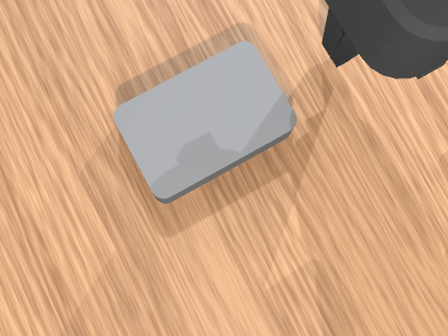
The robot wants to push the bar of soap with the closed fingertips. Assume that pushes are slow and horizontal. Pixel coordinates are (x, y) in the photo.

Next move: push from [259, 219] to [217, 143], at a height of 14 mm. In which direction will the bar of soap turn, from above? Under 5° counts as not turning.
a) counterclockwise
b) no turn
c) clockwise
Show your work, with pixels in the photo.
In the photo, it goes mostly up.
The center of mass is at [204, 122].
The push's line passes through the center of mass.
Pushing up, through the center of mass, slides it with almost no turn.
Answer: b
